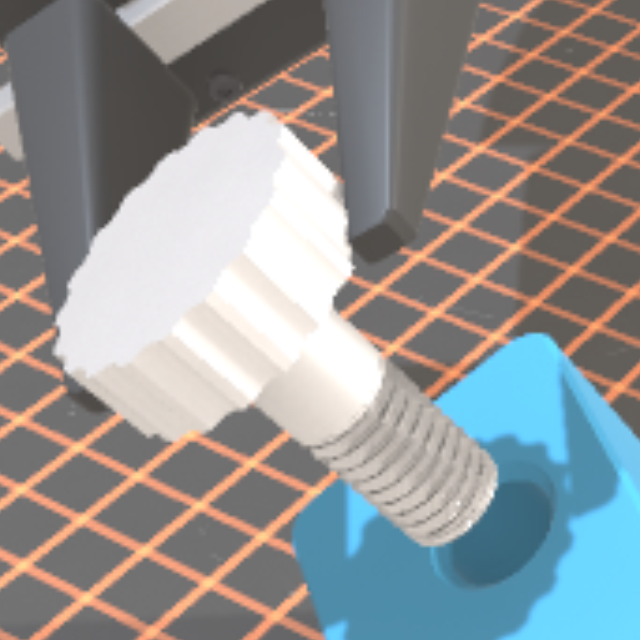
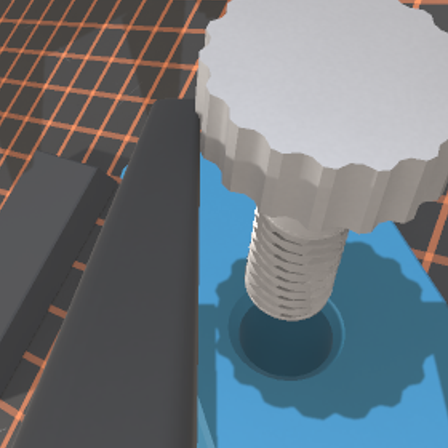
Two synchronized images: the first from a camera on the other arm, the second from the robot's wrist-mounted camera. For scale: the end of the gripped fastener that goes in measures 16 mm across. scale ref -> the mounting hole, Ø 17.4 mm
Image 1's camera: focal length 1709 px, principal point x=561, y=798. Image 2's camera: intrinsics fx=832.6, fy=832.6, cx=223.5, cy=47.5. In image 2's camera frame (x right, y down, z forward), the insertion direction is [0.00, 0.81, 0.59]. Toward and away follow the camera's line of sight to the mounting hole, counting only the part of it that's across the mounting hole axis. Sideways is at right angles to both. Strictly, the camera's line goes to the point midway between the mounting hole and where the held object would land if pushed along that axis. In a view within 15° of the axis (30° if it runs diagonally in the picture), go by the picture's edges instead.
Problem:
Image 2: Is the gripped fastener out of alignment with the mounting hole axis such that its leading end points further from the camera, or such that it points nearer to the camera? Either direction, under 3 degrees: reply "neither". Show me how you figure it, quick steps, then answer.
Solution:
Leading end at x=287, y=283
50 mm back along its center line: x=335, y=80
If it were straight, that would be at x=303, y=59
The difference has a component of 16.9 px nearer to the camera
At about 4.28 px/mm, that's 16.9 / 4.28 = 3.9 mm
Its rear end leans asin(3.9 / 50) = 4° that way, so its leading end points further from the camera
Answer: further
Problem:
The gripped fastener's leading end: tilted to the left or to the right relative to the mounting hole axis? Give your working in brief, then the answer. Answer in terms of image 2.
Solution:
Leading end at x=287, y=283
50 mm back along its center line: x=335, y=80
If it were straight, that would be at x=303, y=59
The difference has a component of 32.6 px to the right
At about 7.12 px/mm, that's 32.6 / 7.12 = 4.6 mm
Its rear end leans asin(4.6 / 50) = 5° that way, so its leading end points to the left
Answer: left
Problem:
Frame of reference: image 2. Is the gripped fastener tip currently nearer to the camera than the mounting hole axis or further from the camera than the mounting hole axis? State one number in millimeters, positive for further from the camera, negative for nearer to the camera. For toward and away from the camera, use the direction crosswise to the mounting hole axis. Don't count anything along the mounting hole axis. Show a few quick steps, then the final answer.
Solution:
Image 2: leading end at x=287, y=283, mounting hole at x=286, y=327
Image 1: leading end at x=454, y=501, mounting hole at x=492, y=525
Let g be the gap along the axis, d the offset away from image 2's camera, and s the offset to the right in image 2
s ≈ -0.5 mm
In image 2 it looks 7.5 mm out along the axis: 0.58 g + 0.81 d = 7.5
In image 1 it looks 5.9 mm out along the axis: 0.75 g - 0.5 d + 0.43 s = 5.9
Solving: g = 9.7 mm, d = 2.3 mm
Answer: +2.3
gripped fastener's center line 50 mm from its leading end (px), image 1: x=186, y=260
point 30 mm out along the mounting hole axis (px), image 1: x=364, y=404
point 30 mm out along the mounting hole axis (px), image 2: x=295, y=214
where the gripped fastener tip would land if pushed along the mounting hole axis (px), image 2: x=284, y=316
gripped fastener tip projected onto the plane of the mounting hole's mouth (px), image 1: x=493, y=537
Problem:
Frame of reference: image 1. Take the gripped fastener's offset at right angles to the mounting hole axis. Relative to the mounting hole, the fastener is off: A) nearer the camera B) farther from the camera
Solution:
A
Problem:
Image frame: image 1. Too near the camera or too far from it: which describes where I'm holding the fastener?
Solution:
Too near the camera.
